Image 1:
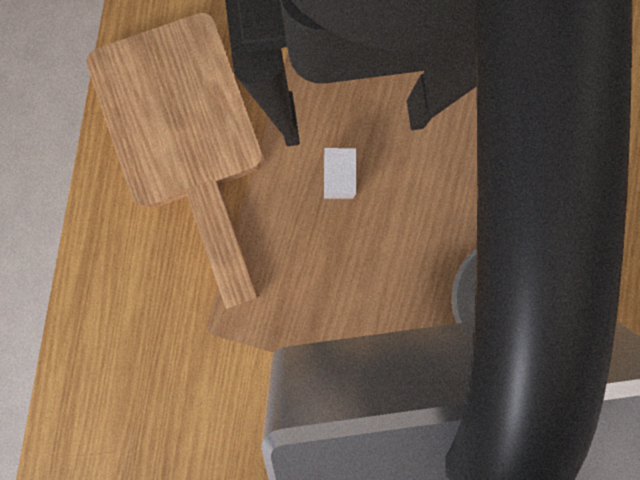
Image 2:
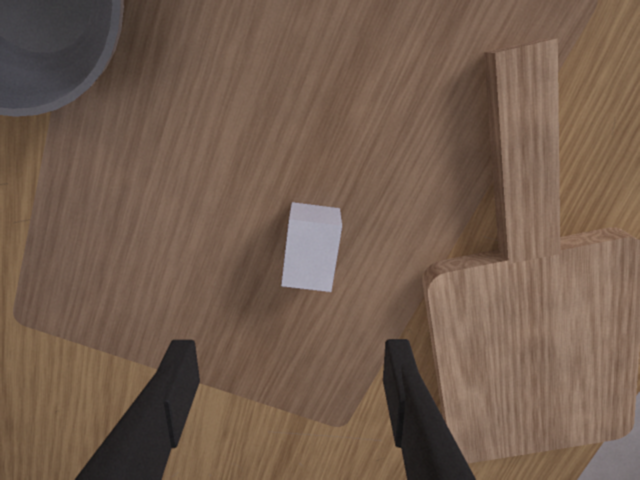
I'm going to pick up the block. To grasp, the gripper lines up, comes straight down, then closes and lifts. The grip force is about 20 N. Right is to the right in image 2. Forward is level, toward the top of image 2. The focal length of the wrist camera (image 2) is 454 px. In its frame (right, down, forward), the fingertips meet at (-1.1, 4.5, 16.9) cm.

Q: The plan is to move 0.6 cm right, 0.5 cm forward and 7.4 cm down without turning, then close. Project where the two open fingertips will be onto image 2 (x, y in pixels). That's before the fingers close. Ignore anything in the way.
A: (243, 261) and (377, 261)

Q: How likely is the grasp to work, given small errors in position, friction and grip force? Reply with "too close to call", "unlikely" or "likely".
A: likely
